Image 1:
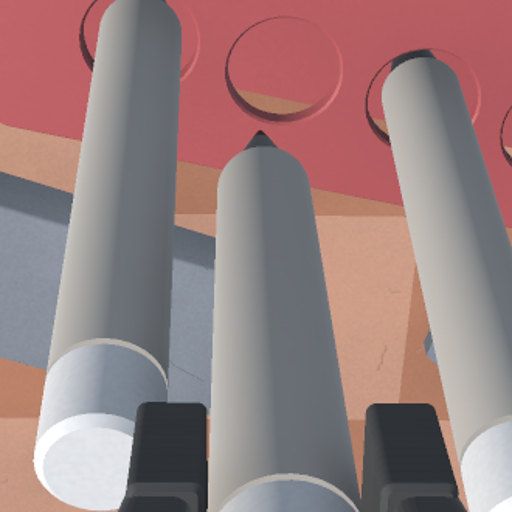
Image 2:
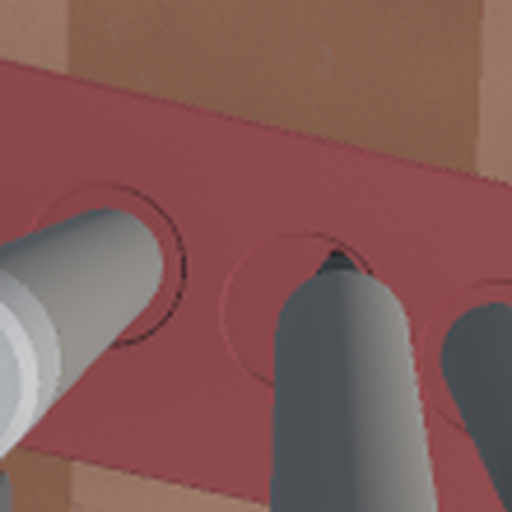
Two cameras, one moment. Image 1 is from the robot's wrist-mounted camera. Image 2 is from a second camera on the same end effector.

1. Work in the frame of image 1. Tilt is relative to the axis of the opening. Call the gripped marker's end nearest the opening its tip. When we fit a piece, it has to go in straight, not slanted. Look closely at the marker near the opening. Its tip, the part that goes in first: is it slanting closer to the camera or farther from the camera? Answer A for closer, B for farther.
B

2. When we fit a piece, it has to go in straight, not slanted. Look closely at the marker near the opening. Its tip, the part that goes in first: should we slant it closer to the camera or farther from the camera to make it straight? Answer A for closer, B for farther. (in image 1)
A

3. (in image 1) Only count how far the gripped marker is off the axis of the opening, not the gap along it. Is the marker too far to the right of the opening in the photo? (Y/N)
N

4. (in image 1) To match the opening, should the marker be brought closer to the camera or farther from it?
Closer

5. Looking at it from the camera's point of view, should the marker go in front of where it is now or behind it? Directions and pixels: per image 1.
front

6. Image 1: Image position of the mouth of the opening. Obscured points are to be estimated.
[284, 72]

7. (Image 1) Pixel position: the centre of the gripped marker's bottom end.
[260, 134]

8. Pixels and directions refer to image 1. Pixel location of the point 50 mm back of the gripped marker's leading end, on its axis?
[267, 242]

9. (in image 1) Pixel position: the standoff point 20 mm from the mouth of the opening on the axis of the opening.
[289, 130]

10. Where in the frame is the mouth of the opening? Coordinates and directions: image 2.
[301, 314]

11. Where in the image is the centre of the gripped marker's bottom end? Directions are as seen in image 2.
[336, 254]

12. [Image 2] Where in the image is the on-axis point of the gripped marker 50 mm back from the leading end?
[346, 407]

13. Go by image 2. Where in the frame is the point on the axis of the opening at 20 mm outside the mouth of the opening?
[300, 332]

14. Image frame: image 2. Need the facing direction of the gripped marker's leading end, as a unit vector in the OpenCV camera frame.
[-0.02, -0.43, 0.90]

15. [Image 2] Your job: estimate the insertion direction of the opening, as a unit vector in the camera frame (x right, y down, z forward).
[-0.01, -0.24, 0.97]

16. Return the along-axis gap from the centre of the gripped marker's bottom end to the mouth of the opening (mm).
7.0 mm

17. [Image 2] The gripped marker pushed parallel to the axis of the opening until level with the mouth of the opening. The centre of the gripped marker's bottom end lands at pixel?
[336, 250]

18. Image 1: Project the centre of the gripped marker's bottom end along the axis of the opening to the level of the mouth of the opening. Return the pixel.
[258, 114]
